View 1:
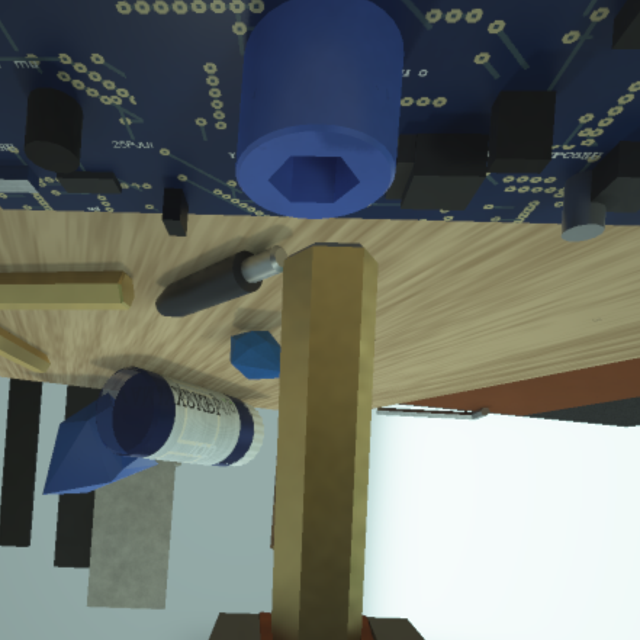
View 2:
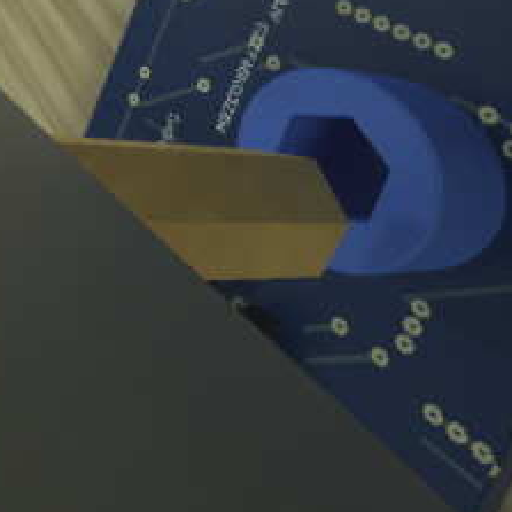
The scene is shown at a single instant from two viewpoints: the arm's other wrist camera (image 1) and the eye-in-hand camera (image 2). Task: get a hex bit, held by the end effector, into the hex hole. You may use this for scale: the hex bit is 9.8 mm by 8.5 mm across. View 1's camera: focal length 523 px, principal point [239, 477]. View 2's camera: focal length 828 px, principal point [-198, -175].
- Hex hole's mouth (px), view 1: [313, 181]
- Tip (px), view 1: [331, 256]
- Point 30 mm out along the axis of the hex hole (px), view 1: [293, 454]
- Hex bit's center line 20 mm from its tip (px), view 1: [323, 449]
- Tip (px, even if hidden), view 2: [291, 210]
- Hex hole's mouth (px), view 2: [328, 166]
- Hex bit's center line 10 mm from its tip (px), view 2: [209, 208]
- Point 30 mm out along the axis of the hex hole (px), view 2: [110, 155]
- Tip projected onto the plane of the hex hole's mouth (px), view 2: [350, 209]
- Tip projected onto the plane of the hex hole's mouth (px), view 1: [337, 166]
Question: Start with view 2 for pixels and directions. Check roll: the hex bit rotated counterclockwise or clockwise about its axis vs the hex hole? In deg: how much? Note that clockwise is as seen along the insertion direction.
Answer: 5.4 degrees clockwise
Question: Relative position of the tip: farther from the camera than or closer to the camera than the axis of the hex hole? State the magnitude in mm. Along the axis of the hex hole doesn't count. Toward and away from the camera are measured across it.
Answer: 1 mm closer
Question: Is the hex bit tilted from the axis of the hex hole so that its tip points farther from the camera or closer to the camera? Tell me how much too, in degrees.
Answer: 4.7 degrees closer
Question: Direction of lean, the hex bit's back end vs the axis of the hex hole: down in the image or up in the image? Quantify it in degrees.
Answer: 0.6 degrees up
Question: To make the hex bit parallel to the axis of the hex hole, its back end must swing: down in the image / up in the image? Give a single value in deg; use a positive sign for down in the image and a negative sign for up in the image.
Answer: 0.6
